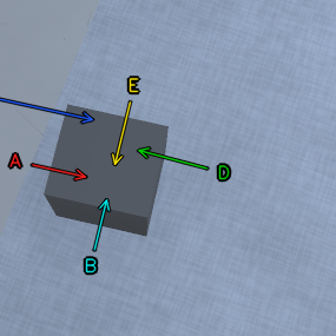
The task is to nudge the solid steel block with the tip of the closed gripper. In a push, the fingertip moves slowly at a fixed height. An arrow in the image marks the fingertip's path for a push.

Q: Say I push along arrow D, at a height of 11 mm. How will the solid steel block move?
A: It slides, and turns counterclockwise by about 30° (seen from above).
